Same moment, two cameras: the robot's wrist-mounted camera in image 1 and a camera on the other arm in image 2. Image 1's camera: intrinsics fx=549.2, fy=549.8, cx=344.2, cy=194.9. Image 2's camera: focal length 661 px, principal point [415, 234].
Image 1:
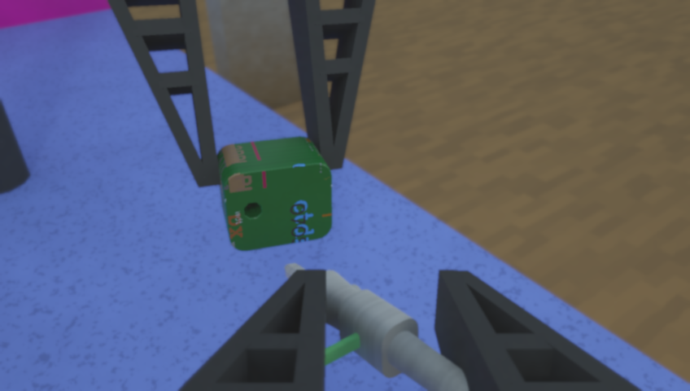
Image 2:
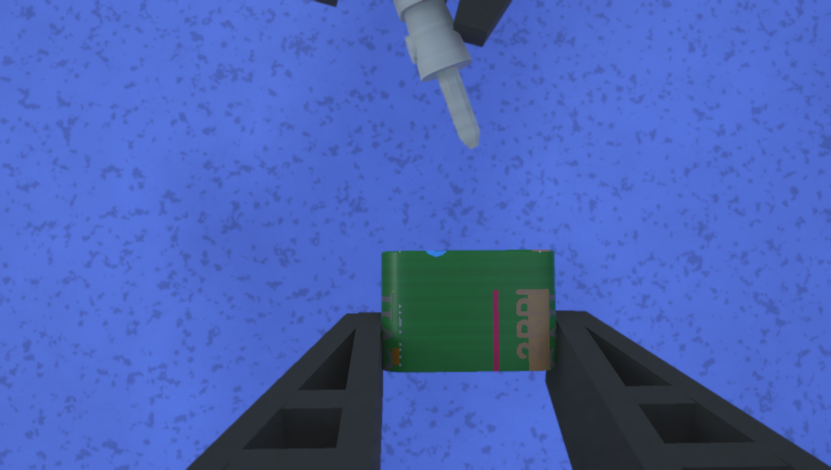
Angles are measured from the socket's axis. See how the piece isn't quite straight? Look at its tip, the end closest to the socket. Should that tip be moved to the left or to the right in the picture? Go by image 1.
Right
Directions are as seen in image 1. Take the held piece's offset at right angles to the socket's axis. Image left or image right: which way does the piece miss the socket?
Image right
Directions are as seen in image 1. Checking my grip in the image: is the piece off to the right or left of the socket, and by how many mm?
Right, 2.9 mm
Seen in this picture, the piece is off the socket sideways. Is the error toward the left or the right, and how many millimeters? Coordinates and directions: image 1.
Toward the right, 2.9 mm
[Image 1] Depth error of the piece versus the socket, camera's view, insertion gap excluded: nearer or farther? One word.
farther
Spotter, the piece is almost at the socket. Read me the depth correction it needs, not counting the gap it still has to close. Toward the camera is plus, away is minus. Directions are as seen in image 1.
+5.3 mm
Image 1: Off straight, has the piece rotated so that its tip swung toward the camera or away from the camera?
Away from the camera
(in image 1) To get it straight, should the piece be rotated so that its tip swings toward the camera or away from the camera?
Toward the camera
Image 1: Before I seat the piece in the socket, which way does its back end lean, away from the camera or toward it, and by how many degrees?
Toward the camera, by 2.8 degrees.
